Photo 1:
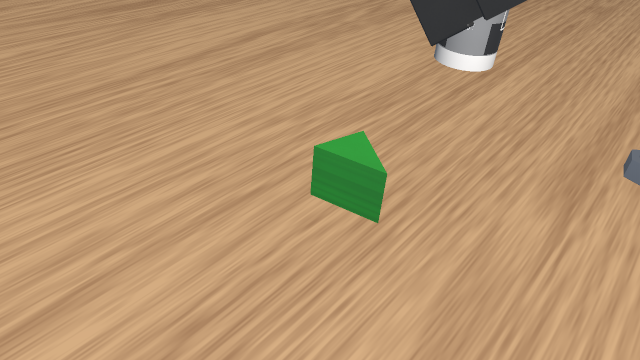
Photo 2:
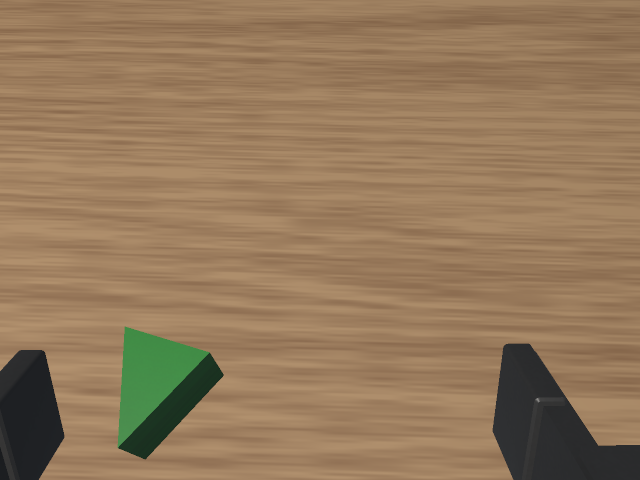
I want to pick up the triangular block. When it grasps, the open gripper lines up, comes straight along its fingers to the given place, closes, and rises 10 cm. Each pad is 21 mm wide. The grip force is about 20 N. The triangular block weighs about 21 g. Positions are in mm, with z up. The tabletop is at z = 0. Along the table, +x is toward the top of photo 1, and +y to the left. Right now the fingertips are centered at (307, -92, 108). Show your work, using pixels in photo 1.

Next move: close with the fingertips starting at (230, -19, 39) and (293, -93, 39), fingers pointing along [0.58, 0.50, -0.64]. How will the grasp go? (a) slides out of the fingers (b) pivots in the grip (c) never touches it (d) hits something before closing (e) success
Open fingertips: (313, 194) and (447, 133)
Their height above the table: 39 mm
Way in: clear.
Between the pads: nothing. They close 3 mm short of it.
Answer: c
